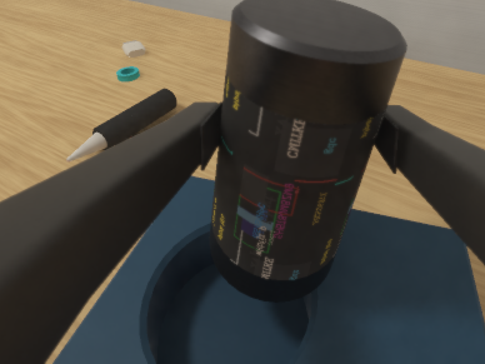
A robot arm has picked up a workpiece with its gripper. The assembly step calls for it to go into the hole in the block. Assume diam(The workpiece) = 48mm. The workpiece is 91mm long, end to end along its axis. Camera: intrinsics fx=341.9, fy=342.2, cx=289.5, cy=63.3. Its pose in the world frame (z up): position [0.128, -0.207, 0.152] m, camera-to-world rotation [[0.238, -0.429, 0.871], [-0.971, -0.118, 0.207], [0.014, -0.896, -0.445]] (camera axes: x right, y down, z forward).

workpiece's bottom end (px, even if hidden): [272, 239]
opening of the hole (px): [231, 290]
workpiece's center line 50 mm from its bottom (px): [294, 136]
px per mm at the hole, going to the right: 2.9
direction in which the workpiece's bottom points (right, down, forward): [-0.17, 0.89, 0.43]
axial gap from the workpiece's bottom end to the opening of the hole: 4.5 mm
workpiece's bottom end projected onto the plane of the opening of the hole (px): [272, 247]
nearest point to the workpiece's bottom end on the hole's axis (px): [230, 282]
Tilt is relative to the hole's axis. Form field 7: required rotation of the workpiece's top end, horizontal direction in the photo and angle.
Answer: Left, 9°
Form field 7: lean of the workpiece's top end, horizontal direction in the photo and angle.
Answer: Right, 9°
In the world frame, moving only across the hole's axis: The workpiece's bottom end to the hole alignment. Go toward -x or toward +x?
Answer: -x
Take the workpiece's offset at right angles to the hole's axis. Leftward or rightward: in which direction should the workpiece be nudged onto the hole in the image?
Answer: Leftward
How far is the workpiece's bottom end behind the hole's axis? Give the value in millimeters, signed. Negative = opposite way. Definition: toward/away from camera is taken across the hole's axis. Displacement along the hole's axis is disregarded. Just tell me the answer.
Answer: 14.3
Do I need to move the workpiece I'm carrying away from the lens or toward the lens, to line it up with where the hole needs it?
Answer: I need to move it toward the lens.
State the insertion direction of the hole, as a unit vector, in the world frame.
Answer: [0.00, 0.00, -1.00]
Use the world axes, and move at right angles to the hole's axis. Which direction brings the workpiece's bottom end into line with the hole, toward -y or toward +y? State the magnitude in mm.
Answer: +y, 9.2 mm
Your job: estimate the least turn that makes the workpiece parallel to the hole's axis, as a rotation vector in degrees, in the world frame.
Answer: [-8, -3, 0]
